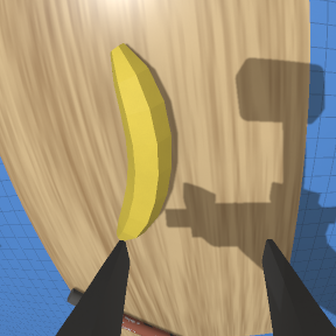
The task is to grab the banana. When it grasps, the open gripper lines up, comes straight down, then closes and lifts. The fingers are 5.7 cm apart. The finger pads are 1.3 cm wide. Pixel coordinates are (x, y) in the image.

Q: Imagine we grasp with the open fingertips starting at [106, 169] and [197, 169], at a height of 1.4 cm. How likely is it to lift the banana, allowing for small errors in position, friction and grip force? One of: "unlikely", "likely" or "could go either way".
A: could go either way
